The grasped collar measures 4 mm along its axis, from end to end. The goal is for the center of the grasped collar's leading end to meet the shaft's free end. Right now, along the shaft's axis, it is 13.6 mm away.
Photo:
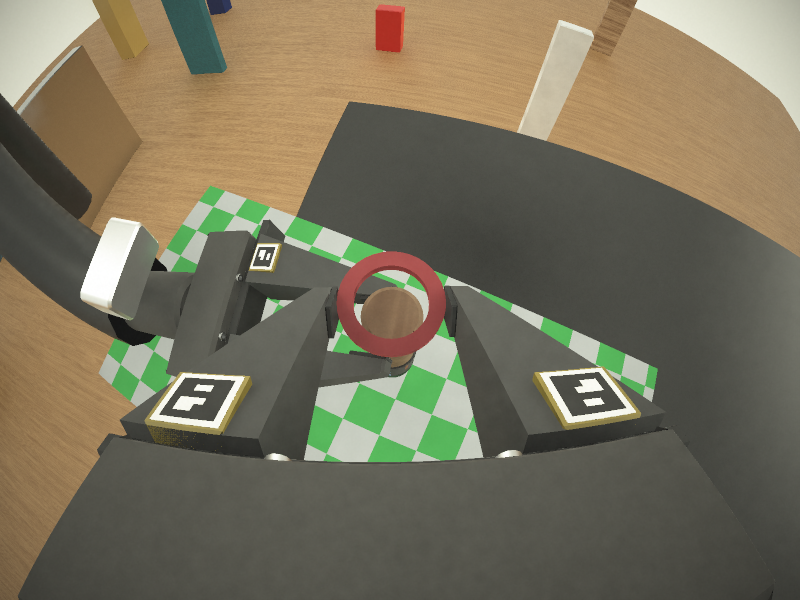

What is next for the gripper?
It's lined up and straight, so guide it straight on.
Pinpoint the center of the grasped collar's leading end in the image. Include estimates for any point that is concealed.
(391, 304)
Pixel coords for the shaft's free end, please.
(392, 314)
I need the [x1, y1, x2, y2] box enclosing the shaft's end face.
[365, 289, 418, 341]
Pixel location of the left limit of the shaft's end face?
(365, 315)
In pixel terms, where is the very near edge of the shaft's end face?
(392, 341)
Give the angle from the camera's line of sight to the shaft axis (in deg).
16°
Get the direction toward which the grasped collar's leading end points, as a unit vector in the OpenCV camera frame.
[-0.02, 0.32, 0.95]
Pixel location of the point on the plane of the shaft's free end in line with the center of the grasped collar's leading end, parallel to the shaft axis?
(391, 314)
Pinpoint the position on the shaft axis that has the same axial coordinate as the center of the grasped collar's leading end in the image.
(391, 304)
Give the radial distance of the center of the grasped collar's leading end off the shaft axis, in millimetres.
0 mm
